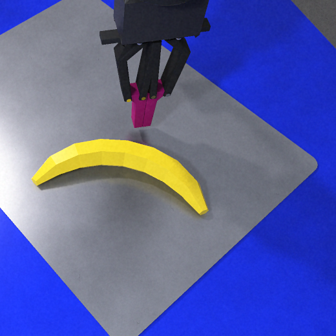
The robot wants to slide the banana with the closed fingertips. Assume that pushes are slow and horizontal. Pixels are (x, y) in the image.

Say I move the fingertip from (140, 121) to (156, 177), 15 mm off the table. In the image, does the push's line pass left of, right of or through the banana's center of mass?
Right of it

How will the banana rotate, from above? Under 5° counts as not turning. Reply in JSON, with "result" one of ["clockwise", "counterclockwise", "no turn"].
{"result": "clockwise"}
